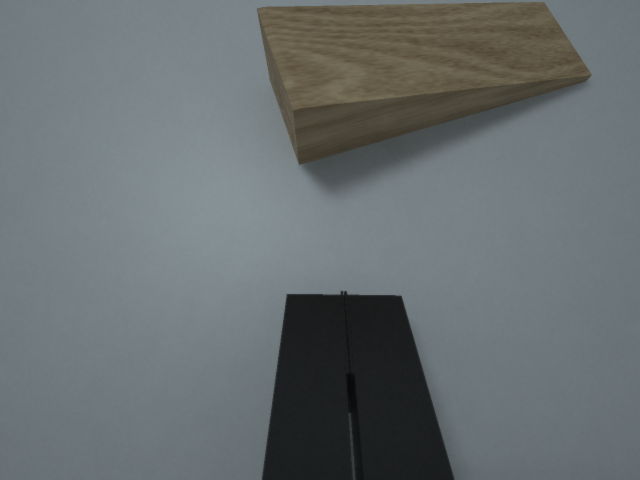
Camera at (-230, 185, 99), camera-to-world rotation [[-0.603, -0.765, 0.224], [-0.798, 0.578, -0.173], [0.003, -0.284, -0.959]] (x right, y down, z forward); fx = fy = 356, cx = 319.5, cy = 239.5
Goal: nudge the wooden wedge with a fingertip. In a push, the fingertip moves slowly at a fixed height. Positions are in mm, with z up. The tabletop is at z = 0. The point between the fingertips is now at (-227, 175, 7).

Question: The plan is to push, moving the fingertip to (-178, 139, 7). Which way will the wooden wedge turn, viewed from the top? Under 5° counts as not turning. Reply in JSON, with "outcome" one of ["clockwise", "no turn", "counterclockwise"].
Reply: {"outcome": "clockwise"}

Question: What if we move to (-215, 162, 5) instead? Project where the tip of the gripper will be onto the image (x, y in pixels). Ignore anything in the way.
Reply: (351, 246)

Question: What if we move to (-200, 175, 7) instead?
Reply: (281, 229)

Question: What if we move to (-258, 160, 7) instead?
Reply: (469, 375)

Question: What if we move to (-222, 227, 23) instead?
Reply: (115, 449)
